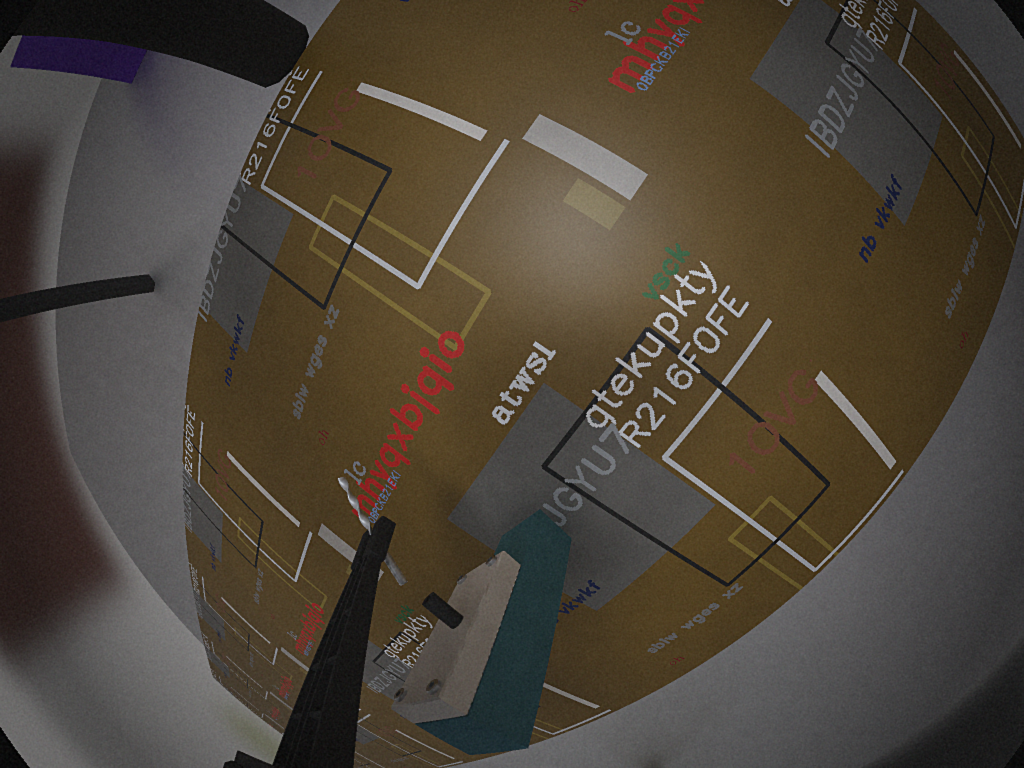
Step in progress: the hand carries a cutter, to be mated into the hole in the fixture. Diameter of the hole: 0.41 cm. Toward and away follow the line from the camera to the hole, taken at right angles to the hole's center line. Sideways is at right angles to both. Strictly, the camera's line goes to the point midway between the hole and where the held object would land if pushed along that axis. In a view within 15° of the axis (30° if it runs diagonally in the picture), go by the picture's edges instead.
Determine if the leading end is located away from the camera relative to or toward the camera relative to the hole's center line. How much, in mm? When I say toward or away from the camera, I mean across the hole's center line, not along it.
Away, 2.2 mm
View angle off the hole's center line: 76°
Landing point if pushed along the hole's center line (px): (424, 600)
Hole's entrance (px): (428, 598)
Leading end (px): (404, 583)
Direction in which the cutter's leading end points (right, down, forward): [0.58, 0.77, -0.27]
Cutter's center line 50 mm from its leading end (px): (343, 482)
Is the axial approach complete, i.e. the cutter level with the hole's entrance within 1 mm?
No
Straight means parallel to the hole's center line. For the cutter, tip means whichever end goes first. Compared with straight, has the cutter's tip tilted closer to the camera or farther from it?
Closer to the camera.
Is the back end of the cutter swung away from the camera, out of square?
Yes
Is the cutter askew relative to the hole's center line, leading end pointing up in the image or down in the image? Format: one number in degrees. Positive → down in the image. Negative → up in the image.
15
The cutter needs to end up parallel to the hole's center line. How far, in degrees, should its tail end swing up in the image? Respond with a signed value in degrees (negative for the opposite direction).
-15
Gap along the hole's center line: 10.9 mm
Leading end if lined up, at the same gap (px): (408, 581)
